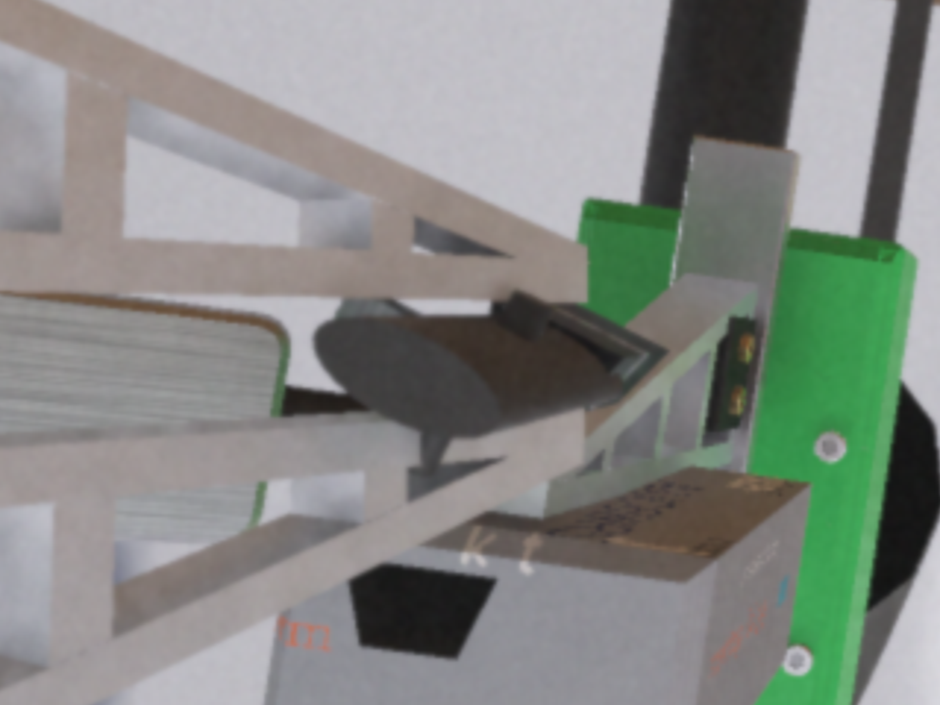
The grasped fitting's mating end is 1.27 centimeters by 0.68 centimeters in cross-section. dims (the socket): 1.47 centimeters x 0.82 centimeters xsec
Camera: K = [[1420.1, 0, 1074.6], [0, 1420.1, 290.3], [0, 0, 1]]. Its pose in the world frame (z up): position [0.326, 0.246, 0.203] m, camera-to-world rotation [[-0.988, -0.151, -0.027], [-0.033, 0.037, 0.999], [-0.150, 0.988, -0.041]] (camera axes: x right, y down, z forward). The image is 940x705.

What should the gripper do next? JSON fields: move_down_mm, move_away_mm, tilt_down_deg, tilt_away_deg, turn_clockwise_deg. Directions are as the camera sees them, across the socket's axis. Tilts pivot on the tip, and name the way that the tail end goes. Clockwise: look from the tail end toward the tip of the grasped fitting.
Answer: {"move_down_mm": 17.7, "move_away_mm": 24.0, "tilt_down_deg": 0, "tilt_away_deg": -2, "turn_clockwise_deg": -18}
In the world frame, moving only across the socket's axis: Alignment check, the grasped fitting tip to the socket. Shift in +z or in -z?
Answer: +z
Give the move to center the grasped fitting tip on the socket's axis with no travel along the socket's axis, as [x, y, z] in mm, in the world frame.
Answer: [13.2, 0.7, 26.7]
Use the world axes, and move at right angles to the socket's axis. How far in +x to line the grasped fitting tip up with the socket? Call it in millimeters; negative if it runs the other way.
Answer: 13.2
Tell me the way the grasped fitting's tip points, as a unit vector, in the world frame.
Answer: [-0.03, 1.00, -0.04]
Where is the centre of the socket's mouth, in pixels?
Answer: (414,610)
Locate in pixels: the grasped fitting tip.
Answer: (596,352)
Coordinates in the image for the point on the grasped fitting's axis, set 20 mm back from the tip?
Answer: (513,363)
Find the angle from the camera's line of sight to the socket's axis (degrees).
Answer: 26
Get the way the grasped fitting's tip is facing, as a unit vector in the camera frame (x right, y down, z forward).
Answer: [0.00, 0.00, 1.00]
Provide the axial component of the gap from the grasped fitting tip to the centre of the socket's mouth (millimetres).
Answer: 0.3
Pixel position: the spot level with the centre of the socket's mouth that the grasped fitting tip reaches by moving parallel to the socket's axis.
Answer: (597,352)
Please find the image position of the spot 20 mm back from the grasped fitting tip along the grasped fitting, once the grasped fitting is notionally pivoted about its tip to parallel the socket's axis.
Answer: (520,360)
